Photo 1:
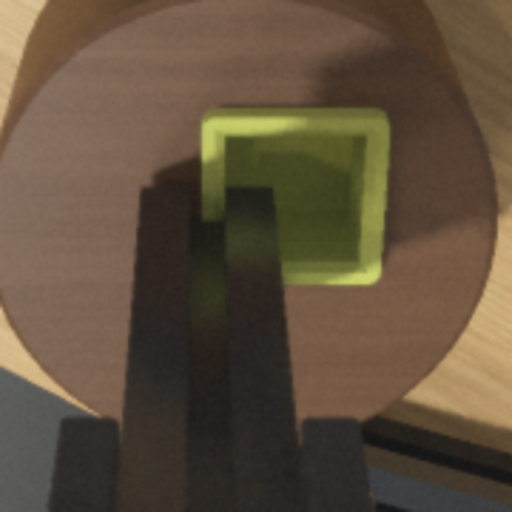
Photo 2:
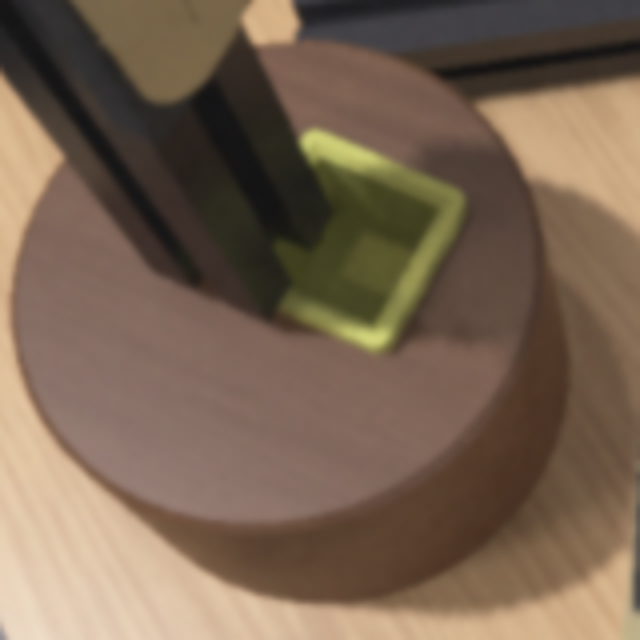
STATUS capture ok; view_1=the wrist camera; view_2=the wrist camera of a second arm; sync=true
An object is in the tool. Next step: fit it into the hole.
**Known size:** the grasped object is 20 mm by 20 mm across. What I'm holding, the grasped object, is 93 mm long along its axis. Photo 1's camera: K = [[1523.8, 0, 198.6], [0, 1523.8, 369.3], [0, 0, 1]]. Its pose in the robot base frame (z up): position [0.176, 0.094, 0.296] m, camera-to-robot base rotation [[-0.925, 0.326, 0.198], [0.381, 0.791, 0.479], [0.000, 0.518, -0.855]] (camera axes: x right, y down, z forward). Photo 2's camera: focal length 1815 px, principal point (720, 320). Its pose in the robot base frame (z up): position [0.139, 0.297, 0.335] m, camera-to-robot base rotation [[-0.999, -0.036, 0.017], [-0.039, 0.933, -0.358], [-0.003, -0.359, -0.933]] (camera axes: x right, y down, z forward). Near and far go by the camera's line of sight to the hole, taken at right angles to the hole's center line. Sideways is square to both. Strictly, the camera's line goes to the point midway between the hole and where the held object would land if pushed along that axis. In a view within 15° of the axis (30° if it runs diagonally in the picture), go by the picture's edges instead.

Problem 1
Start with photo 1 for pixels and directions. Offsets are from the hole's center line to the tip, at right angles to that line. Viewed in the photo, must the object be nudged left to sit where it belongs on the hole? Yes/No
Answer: No
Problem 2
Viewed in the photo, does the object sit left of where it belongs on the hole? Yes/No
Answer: Yes
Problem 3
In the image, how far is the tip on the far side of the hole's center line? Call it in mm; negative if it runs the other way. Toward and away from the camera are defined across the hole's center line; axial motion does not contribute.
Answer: 6.1
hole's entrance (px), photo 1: (293, 203)
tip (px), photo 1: (206, 246)
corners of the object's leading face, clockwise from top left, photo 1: (140, 186), (273, 186), (270, 303), (143, 303)
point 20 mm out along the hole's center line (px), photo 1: (301, 264)
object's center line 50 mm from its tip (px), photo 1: (208, 424)
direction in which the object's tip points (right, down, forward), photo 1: [0.00, -0.52, 0.86]
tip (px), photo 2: (244, 241)
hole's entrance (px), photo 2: (344, 235)
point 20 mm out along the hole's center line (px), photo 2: (316, 178)
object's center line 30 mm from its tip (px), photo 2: (188, 152)
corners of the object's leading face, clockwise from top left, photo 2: (220, 162), (335, 211), (269, 324), (152, 272)
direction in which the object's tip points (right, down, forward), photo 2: [0.00, 0.36, 0.93]
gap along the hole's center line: 0.1 mm
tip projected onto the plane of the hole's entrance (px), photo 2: (244, 242)
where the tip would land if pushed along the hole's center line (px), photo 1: (206, 245)
